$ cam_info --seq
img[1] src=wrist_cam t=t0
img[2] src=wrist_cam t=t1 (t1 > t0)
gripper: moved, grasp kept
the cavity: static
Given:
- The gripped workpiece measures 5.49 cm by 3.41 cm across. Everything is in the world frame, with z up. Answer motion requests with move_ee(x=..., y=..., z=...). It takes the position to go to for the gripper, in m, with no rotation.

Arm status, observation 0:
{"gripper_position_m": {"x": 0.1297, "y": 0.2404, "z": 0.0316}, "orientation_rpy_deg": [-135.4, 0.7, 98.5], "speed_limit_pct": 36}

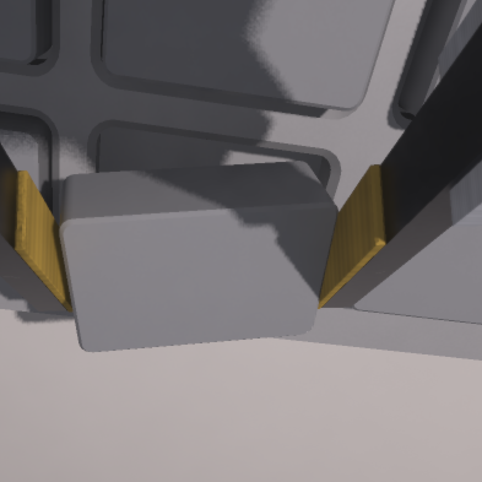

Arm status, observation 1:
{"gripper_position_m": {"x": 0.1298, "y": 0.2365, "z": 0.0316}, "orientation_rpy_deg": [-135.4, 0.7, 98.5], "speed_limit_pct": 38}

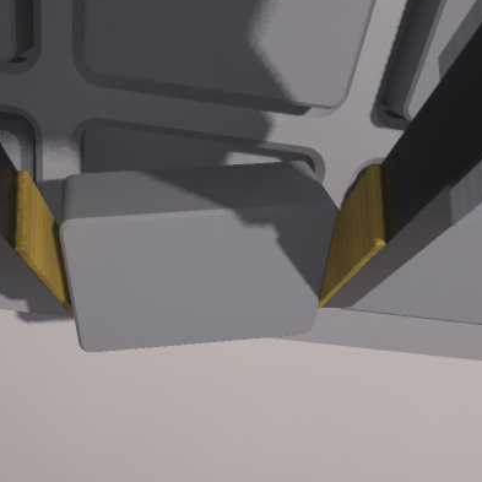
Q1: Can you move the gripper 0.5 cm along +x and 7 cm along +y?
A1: move_ee(x=0.1348, y=0.3065, z=0.0316)
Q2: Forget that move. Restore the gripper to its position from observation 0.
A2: move_ee(x=0.1297, y=0.2404, z=0.0316)
